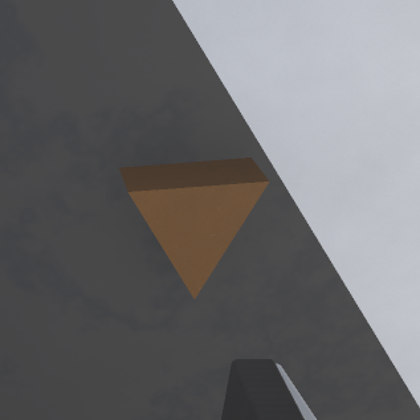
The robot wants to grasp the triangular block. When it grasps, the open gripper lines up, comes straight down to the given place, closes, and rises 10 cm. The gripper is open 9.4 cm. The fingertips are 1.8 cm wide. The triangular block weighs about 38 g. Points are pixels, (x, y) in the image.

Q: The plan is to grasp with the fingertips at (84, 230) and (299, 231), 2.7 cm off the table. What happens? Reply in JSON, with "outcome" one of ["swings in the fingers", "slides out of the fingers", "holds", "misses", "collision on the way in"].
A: {"outcome": "misses"}
